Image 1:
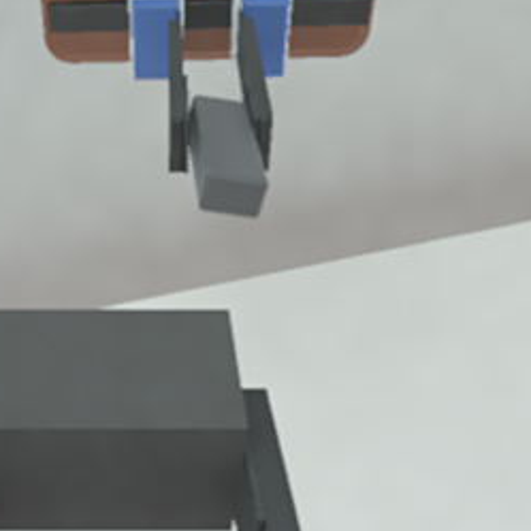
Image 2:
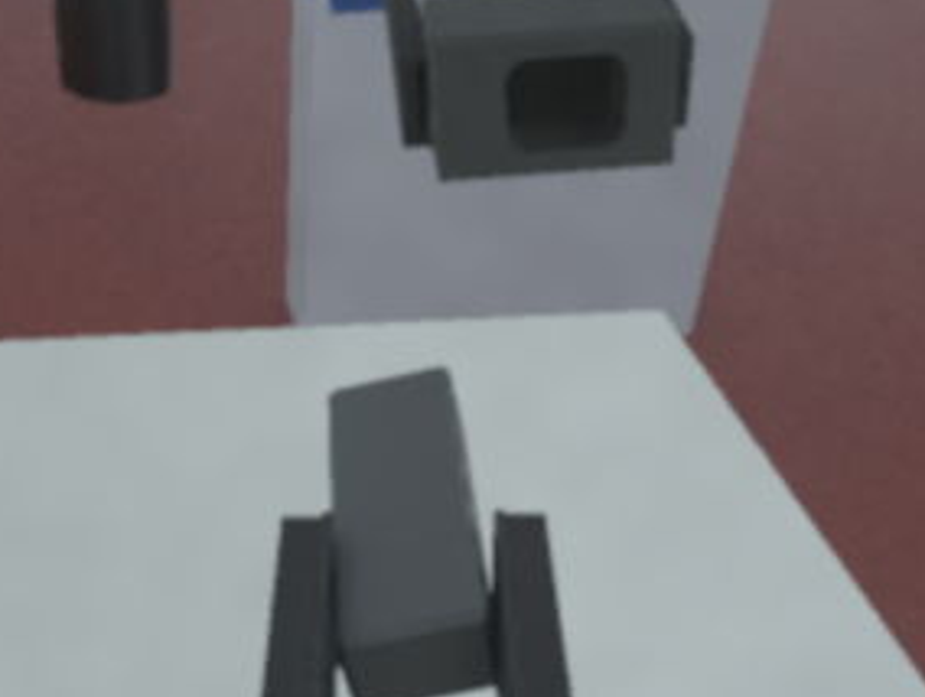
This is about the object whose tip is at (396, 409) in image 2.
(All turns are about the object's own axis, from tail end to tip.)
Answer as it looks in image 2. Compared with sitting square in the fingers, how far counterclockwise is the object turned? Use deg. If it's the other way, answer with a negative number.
12

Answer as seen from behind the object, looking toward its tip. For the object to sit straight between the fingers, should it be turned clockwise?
Yes
